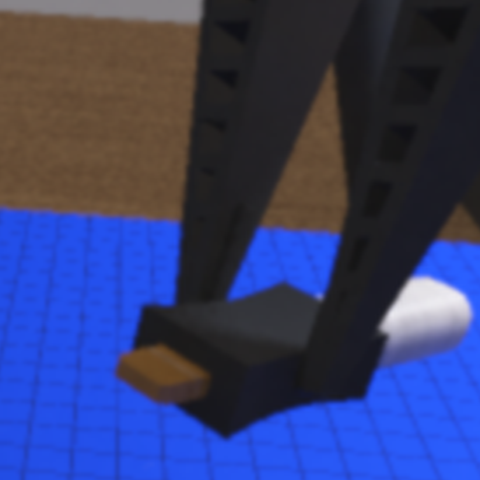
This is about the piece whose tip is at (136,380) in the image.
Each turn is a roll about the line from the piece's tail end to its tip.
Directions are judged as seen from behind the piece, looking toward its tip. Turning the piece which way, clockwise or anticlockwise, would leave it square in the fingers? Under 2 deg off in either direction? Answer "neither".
Clockwise
